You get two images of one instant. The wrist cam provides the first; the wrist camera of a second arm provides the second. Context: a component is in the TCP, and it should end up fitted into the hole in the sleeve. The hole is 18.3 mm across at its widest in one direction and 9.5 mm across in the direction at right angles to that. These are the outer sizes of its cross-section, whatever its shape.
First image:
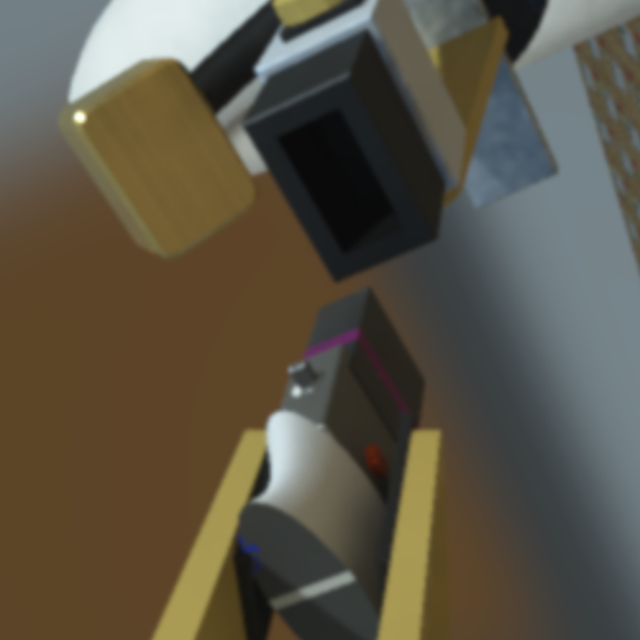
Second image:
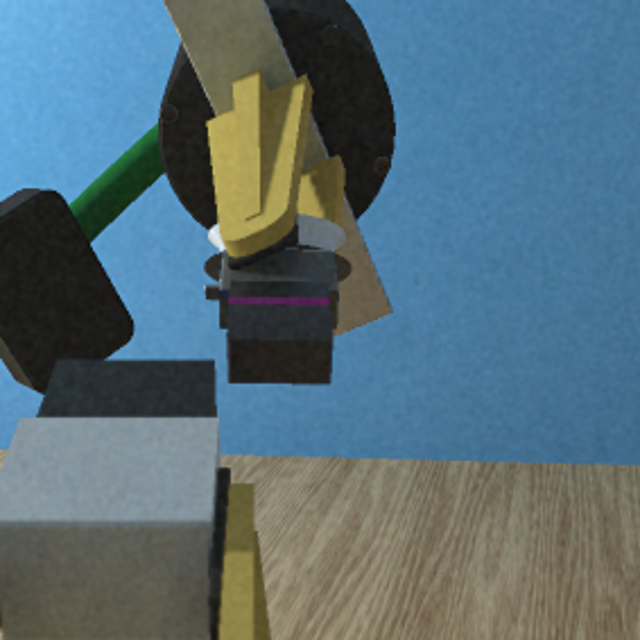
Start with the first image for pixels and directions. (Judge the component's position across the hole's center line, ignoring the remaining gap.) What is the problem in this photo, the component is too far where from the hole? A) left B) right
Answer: B
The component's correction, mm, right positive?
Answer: -9.7 mm
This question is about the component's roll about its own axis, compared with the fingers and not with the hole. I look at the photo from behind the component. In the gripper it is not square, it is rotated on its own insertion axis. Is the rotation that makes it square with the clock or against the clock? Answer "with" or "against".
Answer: with
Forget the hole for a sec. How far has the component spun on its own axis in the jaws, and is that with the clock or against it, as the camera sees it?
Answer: 25 degrees against the clock
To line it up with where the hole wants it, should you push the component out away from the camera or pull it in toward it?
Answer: Pull in
